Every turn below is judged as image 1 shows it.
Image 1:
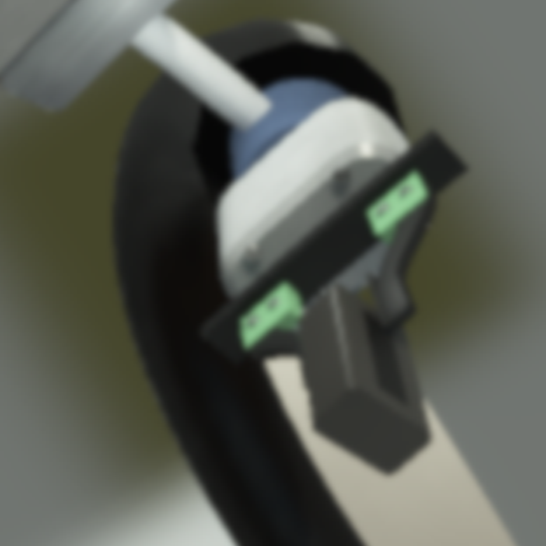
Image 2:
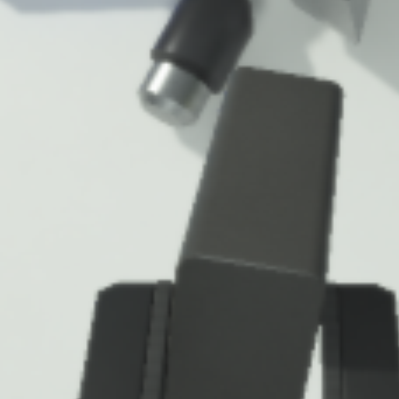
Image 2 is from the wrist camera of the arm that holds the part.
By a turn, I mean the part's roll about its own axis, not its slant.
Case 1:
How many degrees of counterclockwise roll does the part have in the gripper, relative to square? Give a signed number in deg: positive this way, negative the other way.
+8
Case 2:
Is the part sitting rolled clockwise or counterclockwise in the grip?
Counterclockwise
